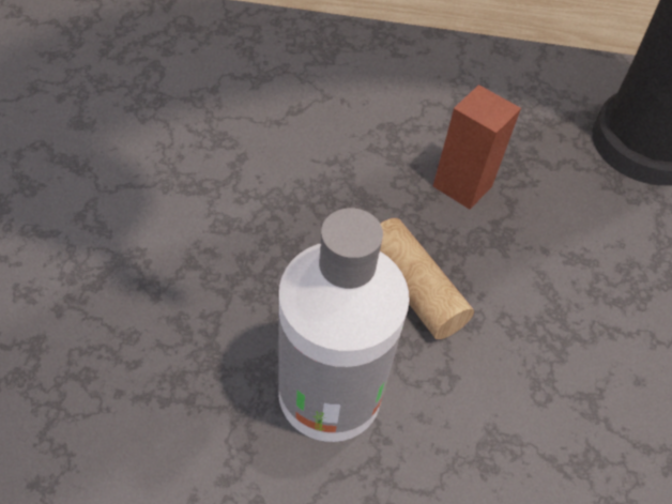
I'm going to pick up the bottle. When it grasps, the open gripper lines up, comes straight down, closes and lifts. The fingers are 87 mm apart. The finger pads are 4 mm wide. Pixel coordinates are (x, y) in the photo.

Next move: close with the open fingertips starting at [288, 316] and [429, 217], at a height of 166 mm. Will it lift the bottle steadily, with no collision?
No.
